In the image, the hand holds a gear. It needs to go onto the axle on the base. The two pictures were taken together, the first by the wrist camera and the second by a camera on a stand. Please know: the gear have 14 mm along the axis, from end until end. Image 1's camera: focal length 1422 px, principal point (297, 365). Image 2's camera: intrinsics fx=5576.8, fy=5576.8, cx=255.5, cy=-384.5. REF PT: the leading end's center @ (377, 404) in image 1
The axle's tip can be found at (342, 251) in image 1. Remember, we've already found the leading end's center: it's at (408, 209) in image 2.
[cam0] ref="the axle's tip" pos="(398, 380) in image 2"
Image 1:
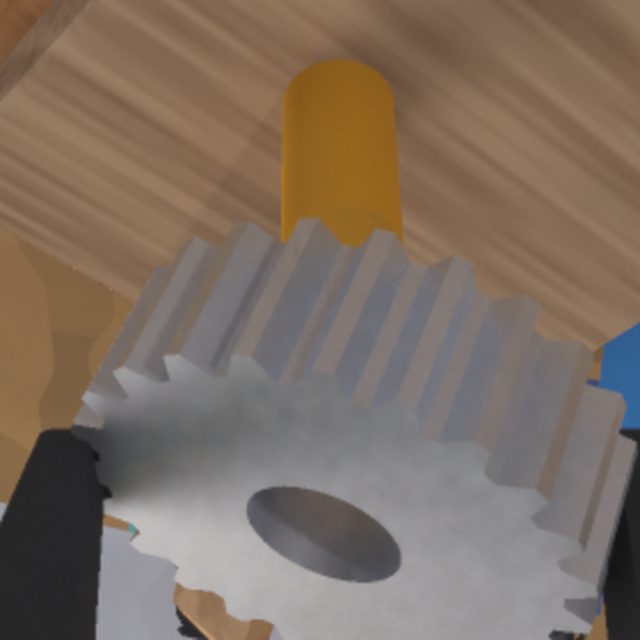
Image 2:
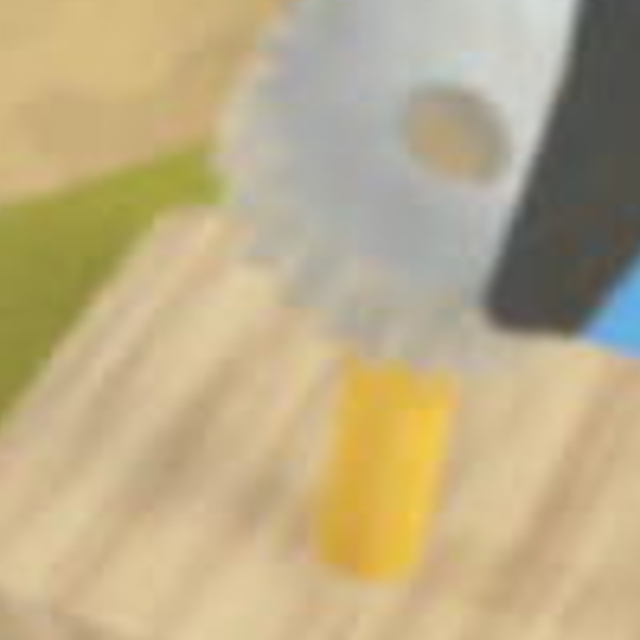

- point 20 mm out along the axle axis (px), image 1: (347, 406)
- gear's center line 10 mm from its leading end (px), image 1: (339, 495)
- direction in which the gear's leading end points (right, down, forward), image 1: [0.35, -0.76, 0.56]
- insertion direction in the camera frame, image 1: [0.00, -0.75, 0.66]
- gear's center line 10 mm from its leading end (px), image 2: (441, 156)
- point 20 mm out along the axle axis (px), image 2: (429, 231)
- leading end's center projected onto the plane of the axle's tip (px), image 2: (375, 367)
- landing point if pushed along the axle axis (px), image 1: (369, 239)

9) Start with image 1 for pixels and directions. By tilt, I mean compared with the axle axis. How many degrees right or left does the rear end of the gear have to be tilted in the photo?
21° right.

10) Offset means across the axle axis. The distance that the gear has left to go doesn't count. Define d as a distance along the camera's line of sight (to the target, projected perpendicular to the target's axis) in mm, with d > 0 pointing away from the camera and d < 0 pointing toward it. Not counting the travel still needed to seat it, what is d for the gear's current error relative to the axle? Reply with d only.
-1.6

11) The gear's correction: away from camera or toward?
Away from the camera.

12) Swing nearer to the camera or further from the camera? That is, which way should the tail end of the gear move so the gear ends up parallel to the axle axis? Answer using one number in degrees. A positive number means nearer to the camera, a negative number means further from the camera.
+3

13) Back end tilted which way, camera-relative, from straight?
Away from the camera.

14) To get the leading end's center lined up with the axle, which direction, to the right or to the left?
left

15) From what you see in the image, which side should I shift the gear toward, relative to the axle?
The left
